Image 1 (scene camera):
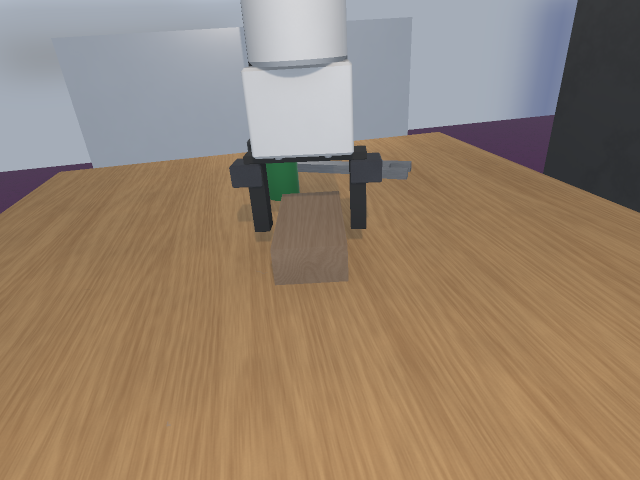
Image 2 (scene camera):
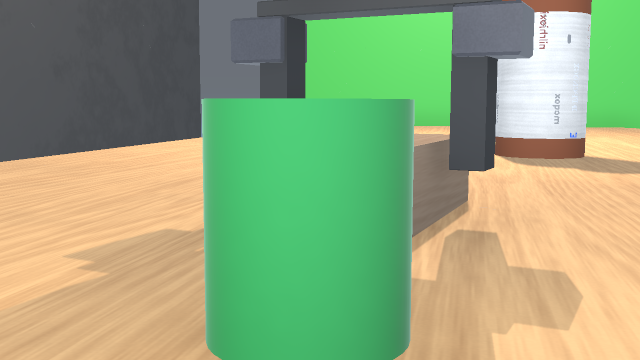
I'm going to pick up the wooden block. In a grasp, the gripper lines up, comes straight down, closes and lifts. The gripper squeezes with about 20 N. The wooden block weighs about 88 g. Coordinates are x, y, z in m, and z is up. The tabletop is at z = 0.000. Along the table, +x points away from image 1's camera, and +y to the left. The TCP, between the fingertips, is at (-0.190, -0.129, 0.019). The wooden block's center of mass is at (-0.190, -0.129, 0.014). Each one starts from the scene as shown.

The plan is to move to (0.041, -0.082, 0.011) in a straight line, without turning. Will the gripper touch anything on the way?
Yes

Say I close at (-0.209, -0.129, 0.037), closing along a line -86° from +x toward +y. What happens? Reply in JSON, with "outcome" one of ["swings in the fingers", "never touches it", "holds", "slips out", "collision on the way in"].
{"outcome": "never touches it"}

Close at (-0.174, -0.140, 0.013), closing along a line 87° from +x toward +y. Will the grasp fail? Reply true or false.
true

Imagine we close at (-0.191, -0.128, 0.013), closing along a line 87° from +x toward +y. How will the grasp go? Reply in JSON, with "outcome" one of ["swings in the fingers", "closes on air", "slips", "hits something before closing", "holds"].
{"outcome": "holds"}

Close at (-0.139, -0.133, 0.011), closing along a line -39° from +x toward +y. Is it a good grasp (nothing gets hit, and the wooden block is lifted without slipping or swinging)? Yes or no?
No

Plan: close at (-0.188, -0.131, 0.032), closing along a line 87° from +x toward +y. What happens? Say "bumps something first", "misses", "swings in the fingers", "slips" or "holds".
misses

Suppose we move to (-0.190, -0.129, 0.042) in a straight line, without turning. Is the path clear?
Yes.

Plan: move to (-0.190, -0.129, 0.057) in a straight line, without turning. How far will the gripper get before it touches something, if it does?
All the way
